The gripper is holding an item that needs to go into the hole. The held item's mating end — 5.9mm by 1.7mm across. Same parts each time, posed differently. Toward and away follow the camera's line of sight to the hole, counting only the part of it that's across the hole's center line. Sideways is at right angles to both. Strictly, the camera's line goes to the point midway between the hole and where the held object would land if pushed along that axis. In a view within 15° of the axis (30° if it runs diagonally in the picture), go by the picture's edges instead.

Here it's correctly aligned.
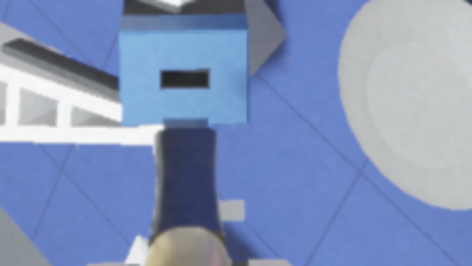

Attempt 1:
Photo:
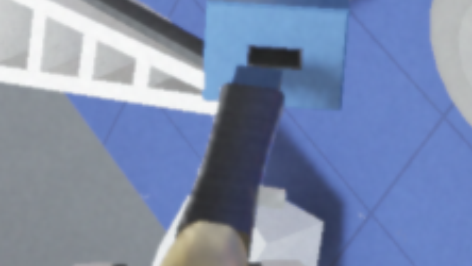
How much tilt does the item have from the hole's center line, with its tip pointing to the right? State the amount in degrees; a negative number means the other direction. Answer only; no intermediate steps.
6

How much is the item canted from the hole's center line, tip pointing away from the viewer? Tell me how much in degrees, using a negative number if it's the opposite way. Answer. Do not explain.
-6

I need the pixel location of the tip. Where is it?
x=259, y=73

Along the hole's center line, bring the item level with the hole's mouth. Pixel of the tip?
x=260, y=63

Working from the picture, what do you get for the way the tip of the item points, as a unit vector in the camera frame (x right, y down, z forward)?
[0.16, -0.36, 0.92]

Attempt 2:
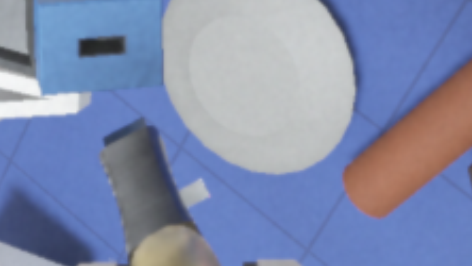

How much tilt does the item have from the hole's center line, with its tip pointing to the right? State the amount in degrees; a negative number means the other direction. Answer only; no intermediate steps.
2

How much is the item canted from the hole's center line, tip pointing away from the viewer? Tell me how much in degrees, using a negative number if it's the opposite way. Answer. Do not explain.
2

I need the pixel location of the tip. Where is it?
x=125, y=132

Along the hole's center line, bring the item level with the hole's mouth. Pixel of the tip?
x=96, y=65

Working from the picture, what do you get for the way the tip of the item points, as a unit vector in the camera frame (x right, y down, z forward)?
[-0.20, -0.16, 0.97]

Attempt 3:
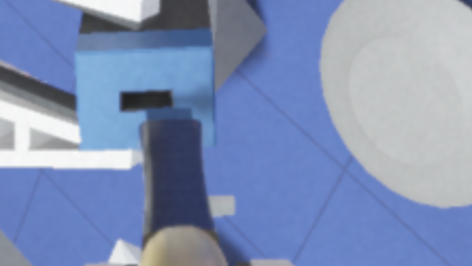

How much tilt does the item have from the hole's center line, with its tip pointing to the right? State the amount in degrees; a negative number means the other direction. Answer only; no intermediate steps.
-2

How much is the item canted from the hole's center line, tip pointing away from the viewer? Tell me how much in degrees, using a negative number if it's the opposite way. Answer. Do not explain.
-1

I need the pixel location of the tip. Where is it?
x=168, y=113

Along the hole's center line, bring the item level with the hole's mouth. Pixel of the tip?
x=168, y=99

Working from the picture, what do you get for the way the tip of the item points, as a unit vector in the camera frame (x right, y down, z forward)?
[-0.08, -0.22, 0.97]
